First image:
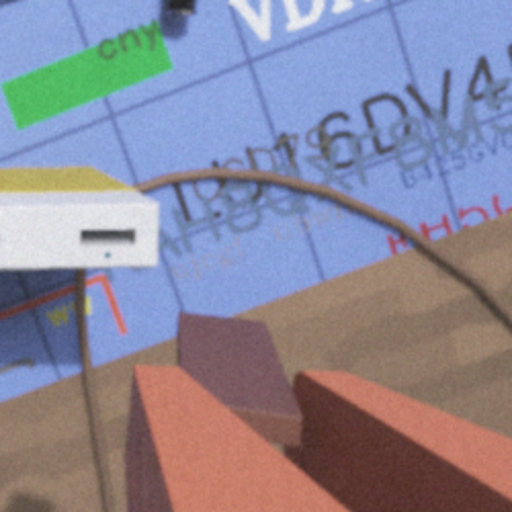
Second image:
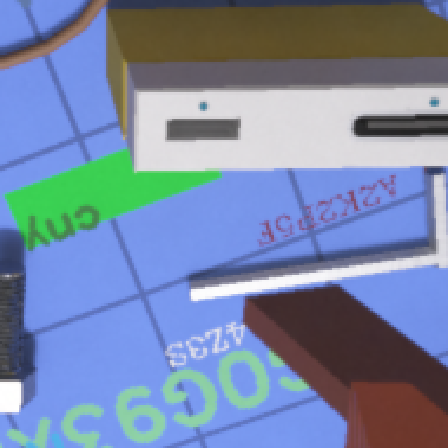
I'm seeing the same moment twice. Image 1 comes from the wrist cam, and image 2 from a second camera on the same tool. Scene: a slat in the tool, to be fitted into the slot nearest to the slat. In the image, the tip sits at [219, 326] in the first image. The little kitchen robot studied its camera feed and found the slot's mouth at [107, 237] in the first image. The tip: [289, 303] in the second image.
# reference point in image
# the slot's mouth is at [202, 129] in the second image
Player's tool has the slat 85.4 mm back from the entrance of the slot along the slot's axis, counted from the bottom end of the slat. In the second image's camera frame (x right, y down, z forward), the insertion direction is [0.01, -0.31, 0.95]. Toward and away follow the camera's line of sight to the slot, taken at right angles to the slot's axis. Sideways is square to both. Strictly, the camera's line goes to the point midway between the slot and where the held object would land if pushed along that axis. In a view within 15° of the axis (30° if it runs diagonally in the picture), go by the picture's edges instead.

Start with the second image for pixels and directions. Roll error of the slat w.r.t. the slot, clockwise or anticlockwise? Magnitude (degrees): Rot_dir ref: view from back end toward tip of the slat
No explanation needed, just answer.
clockwise, 3 degrees
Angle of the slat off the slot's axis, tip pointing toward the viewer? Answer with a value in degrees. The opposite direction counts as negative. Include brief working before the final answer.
Tip at [289, 303]
20 mm back along its center line: [369, 369]
If it were straight, that would be at [324, 371]
The difference has a component of 21.4 px away from the viewer
At about 6.62 px/mm, that's 21.4 / 6.62 = 3.2 mm
Its back end leans asin(3.2 / 20) = 9° that way, so its tip points toward the viewer
=> 9
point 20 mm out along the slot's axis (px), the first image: [126, 252]
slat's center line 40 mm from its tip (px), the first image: [235, 401]
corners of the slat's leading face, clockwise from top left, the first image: [178, 311], [264, 321], [262, 343], [176, 332]
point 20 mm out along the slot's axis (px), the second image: [217, 158]
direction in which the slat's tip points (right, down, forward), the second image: [-0.30, -0.31, 0.90]
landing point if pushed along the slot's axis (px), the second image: [202, 130]
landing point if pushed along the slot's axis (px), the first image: [107, 236]
